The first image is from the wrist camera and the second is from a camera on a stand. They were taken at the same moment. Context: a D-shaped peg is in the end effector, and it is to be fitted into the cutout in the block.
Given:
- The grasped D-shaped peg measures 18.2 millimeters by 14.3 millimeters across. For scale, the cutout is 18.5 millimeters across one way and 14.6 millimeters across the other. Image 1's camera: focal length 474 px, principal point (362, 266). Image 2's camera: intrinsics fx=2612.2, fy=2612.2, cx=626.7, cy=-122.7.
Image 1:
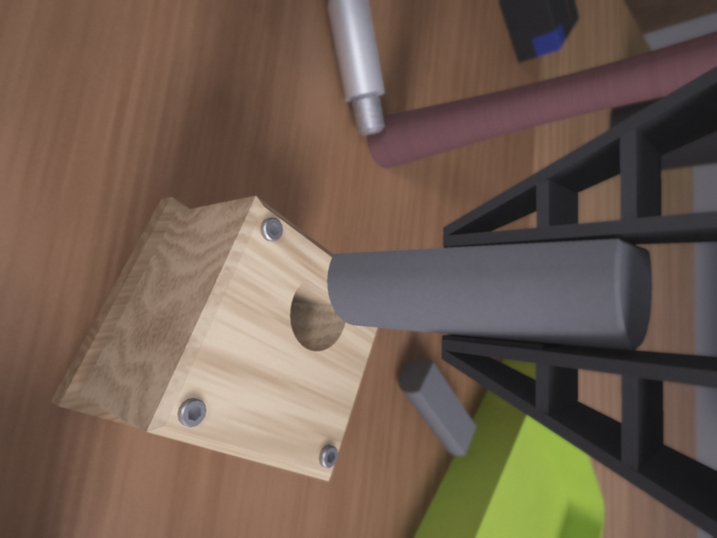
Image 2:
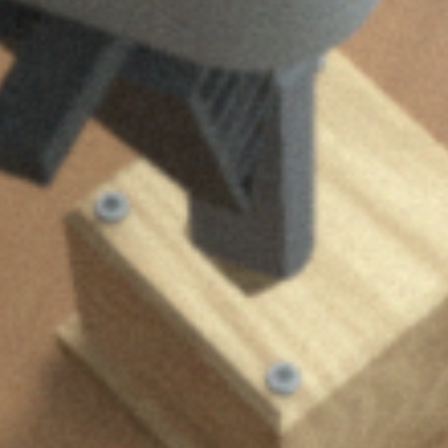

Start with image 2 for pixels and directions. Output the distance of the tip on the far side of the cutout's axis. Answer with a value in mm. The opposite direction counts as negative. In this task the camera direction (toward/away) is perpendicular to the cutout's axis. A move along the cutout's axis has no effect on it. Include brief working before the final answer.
Image 2: tip at (253, 238), cutout at (239, 244)
Image 1: tip at (357, 281), cutout at (320, 312)
Let g be the gap along the axis, d the offset away from image 2's camera, and s the offset to the right in image 2
s ≈ 2.1 mm
In image 2 it looks 0.7 mm out along the axis: 0.5 g + 0.87 d = 0.7
In image 1 it looks -7.0 mm across the axis (down is positive): 0.86 d + 0.52 s = -7.0
Solving: g = 17.8 mm, d = -9.4 mm
So: -9.4
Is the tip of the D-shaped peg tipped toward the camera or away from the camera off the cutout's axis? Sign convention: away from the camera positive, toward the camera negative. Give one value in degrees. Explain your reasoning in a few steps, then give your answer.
If it were straight, the D-shaped peg would be seen about 30° from end-on
It's seen about 30° from end-on
Its rear end leans 30 - 30 = 0°
So: 0
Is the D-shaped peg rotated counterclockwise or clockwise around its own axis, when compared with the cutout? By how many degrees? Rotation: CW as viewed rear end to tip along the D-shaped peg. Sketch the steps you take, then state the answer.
Across its tip, its midline runs from (199, 218) to (308, 257)
Matched to the cutout, that would run from (214, 200) to (292, 276)
So it's rolled about 25° counterclockwise
So: counterclockwise, 25 degrees
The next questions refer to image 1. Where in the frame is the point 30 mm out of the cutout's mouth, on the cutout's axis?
(422, 320)
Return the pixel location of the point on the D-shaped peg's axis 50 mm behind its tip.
(627, 282)
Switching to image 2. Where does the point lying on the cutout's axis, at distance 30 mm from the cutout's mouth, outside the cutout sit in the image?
(233, 139)
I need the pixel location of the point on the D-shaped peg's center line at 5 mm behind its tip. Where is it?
(252, 220)
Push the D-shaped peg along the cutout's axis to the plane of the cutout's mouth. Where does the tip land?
(256, 298)
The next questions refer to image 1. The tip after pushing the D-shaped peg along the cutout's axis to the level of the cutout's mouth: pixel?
(301, 281)
